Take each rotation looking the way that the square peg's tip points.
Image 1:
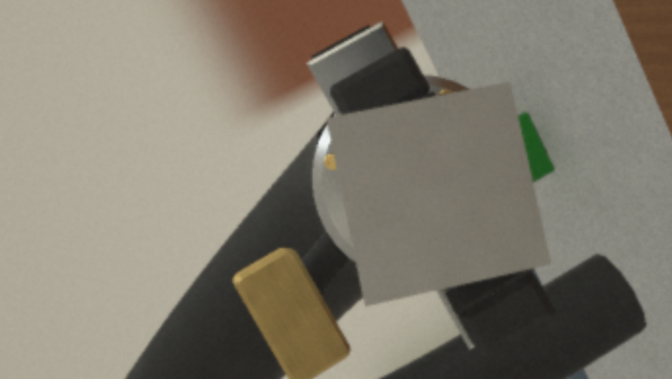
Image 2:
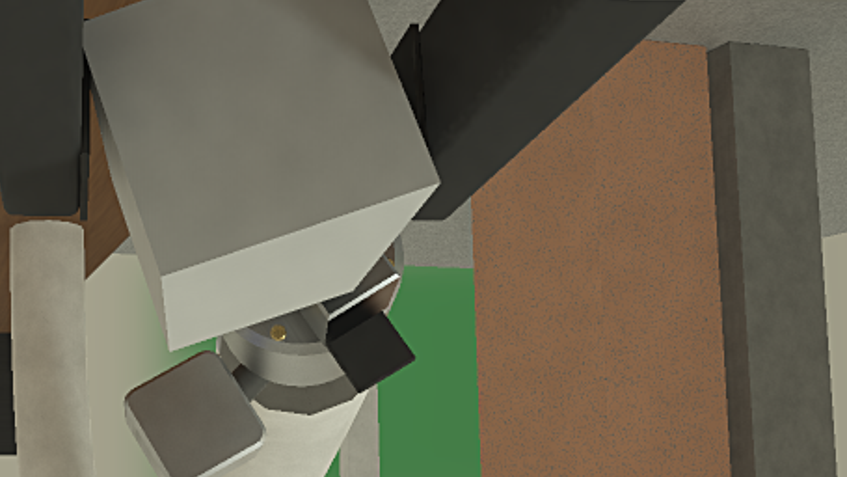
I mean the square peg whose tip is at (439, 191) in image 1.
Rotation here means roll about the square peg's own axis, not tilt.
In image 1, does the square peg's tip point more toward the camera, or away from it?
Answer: toward
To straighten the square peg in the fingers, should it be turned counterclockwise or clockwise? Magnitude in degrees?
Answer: clockwise, 18 degrees
